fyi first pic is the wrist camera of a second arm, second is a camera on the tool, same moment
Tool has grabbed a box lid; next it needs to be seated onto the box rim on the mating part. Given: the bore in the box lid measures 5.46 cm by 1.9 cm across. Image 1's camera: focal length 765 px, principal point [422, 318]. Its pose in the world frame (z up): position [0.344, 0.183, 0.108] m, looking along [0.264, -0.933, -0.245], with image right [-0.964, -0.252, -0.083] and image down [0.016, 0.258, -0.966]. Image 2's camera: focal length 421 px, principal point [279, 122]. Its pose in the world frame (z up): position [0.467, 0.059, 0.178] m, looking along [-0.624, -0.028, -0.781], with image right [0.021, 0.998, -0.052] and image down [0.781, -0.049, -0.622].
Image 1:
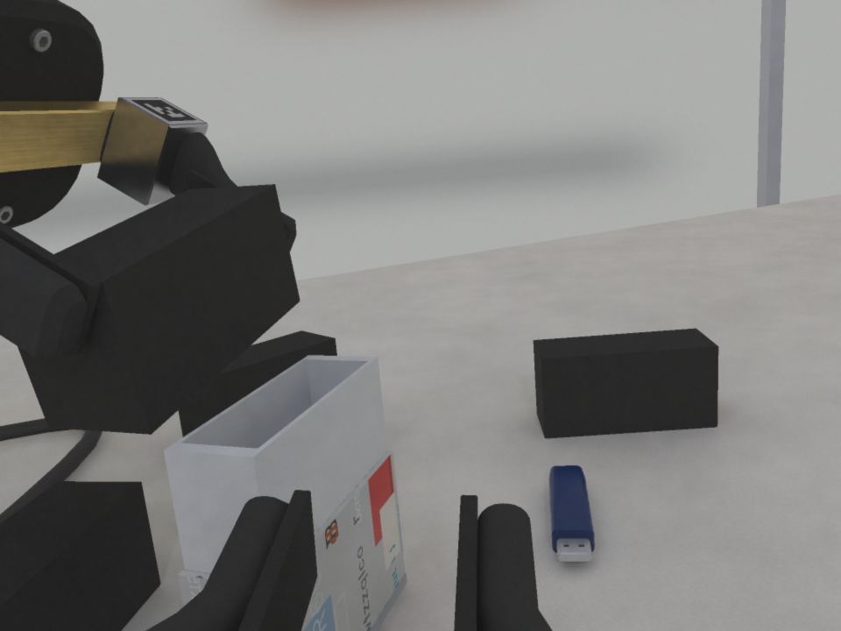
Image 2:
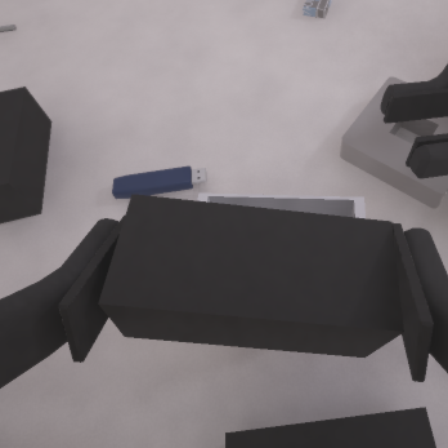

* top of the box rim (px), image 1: [285, 396]
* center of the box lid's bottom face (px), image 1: [191, 356]
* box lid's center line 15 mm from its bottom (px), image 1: [172, 291]
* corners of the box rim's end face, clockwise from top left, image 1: [163, 450], [308, 355], [377, 356], [253, 457]
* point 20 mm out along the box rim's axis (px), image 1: [272, 298]
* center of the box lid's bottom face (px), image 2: [251, 298]
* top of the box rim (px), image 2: [278, 220]
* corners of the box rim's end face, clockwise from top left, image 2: [198, 193], [364, 197], [368, 251], [188, 244]
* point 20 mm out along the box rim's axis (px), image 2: [274, 187]
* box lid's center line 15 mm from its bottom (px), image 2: [255, 280]
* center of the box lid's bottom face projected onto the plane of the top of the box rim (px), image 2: [253, 305]
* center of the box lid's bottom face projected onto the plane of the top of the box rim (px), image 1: [195, 383]

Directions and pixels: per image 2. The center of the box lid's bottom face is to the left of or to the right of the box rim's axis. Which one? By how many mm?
12 mm left

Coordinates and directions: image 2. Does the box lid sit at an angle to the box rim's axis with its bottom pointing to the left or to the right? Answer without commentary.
left

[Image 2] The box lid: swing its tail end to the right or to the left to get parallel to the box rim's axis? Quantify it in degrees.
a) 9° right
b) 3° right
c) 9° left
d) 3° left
c

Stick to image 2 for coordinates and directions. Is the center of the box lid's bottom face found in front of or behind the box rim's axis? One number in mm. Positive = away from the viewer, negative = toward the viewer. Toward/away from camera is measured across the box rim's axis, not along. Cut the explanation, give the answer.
-23

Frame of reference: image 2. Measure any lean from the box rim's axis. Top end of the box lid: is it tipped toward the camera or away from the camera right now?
toward

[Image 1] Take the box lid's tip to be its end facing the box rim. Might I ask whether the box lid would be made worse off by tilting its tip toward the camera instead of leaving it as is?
No

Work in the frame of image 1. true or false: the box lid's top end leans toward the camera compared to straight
true

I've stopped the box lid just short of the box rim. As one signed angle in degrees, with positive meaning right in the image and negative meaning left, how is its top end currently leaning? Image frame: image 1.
-5°

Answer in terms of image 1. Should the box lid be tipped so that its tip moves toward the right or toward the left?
Its tip should move toward the left.
